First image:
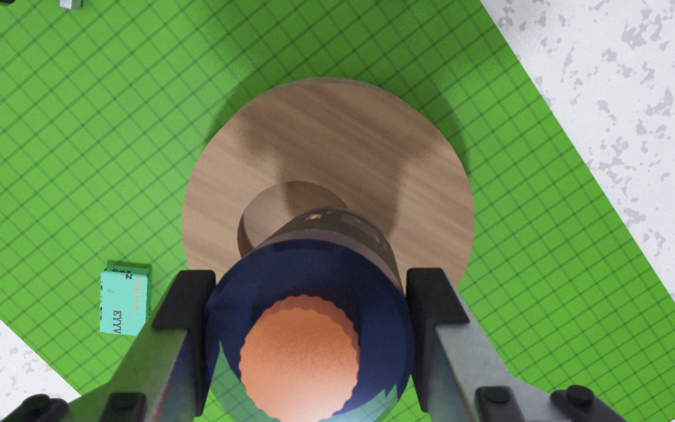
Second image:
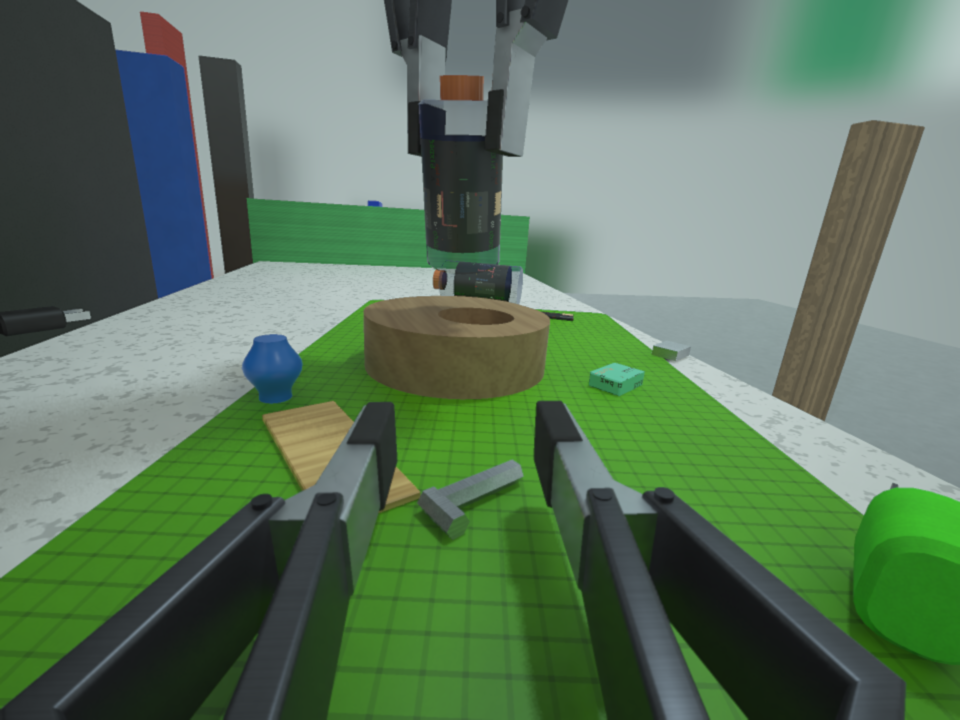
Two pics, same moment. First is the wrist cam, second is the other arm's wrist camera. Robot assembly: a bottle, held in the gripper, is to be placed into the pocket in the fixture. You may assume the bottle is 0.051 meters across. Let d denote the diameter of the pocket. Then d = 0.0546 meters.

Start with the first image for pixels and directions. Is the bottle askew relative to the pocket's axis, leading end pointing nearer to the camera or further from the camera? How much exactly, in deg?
further, 12°

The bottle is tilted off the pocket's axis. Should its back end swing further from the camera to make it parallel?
yes

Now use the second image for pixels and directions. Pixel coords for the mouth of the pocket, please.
(476, 315)

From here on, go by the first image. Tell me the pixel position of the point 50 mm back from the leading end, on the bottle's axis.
(321, 299)

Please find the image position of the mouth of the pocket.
(297, 239)

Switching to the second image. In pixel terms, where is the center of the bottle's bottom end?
(463, 262)

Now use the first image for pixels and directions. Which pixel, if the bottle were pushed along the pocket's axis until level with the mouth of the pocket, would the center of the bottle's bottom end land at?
(329, 239)

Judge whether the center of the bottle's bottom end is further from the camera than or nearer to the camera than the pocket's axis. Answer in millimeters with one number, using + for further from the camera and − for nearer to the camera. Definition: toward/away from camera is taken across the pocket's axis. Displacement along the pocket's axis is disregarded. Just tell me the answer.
0.4

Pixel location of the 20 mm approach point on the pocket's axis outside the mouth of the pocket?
(296, 255)

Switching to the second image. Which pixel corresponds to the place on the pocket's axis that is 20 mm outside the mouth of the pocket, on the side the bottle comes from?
(477, 287)

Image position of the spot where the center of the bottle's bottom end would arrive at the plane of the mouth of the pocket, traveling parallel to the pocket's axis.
(460, 311)

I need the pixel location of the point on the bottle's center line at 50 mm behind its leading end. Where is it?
(462, 187)

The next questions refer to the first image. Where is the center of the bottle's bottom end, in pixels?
(331, 269)
